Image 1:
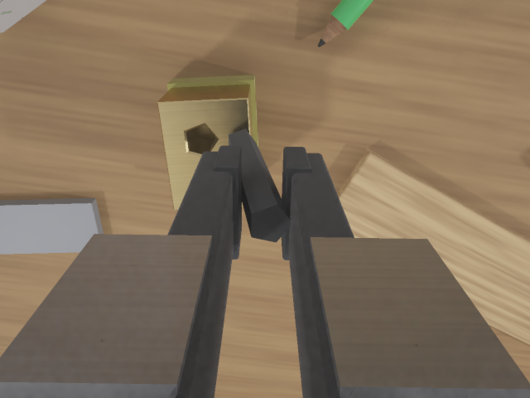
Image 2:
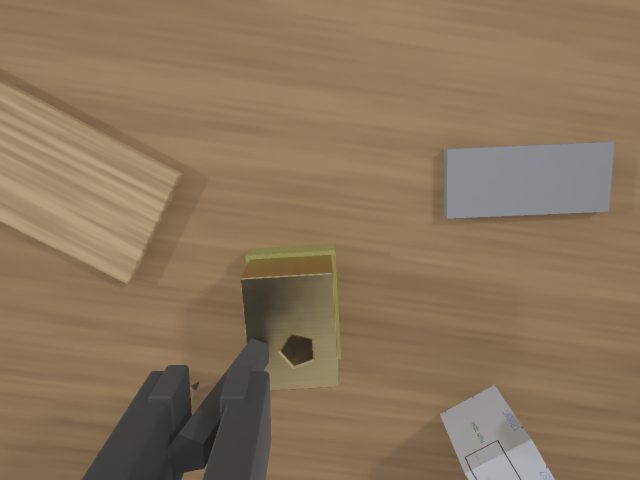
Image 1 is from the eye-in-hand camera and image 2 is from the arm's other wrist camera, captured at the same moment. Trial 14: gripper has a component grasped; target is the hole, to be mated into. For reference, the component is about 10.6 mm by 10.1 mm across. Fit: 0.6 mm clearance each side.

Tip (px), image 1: (240,142)
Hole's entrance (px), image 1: (200,141)
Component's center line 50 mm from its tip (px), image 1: (263,205)
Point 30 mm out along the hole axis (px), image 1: (187,172)
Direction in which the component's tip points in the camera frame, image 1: [-0.16, -0.44, 0.88]
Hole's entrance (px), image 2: (298,351)
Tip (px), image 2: (256,352)
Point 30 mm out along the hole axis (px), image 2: (294,394)
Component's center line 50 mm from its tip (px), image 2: (202,431)
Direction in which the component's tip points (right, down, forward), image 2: [0.17, -0.19, 0.97]
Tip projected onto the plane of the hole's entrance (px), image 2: (256,351)
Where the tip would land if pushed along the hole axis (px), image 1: (240,141)
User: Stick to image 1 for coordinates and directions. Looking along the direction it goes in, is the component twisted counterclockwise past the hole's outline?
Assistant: No.
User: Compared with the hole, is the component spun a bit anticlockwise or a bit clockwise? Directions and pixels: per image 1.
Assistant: clockwise
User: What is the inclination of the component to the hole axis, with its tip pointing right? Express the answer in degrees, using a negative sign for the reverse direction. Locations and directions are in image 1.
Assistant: -9
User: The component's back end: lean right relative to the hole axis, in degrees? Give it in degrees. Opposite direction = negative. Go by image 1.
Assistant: 9
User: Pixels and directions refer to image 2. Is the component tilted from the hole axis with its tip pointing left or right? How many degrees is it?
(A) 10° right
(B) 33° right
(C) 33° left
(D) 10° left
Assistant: A
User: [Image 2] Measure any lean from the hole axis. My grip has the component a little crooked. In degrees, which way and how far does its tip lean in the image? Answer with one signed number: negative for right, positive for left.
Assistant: -10°
